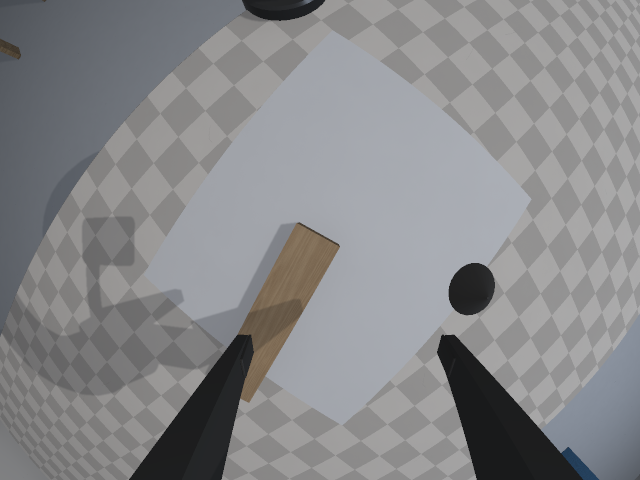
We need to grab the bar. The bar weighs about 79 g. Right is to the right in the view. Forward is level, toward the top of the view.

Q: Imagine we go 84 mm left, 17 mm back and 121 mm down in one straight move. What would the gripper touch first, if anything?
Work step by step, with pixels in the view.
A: Path of the gripper's tip: (347, 346) to (240, 302)
Height above the table: 126 mm to 5 mm
After 129 mm, a finger hits the bar at (301, 313).
Answer: The bar
